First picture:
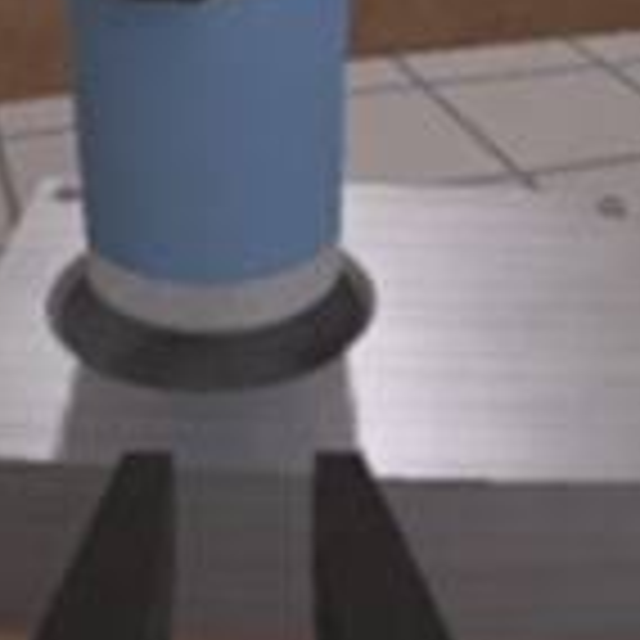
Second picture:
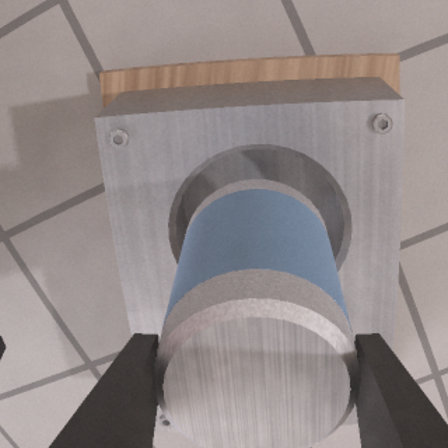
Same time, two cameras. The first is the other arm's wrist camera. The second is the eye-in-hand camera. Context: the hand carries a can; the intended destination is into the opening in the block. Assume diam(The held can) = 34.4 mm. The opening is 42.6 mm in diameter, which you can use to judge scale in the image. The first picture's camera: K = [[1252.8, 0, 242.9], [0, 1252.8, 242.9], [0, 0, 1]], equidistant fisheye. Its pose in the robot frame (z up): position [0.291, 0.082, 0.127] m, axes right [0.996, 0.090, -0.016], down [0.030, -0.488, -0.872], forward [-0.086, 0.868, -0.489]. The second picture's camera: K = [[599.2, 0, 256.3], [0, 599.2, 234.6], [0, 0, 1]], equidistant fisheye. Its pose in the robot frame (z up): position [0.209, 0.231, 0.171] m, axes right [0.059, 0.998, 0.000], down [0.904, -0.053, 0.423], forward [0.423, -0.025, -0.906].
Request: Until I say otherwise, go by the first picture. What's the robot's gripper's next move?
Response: It's lined up and straight, so guide it straight in.
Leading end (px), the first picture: (214, 272)
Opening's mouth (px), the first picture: (210, 295)
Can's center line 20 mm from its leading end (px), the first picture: (210, 139)
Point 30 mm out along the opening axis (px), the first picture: (204, 95)
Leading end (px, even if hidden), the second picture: (256, 243)
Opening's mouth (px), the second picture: (260, 233)
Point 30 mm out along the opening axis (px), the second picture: (260, 294)
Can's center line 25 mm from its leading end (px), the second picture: (256, 296)
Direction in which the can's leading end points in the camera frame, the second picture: [0.00, -0.42, 0.91]
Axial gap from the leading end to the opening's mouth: 4.2 mm
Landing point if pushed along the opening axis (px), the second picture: (256, 235)
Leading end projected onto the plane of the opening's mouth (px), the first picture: (215, 299)

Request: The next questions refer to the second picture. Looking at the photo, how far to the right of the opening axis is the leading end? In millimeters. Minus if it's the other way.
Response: -0.9

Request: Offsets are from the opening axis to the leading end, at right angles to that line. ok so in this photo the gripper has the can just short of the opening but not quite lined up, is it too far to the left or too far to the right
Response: too far to the left
